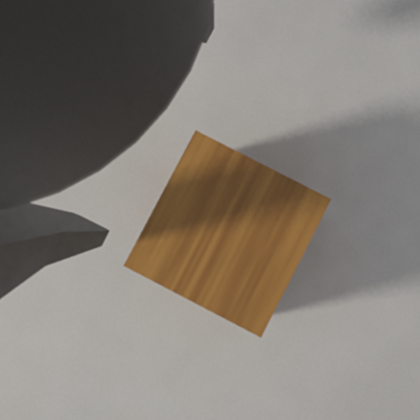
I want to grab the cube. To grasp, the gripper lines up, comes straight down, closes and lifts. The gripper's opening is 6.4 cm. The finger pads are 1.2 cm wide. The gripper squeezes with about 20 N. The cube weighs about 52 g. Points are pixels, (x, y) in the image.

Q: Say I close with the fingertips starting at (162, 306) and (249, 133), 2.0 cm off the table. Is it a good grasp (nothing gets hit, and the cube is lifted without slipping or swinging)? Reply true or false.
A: true
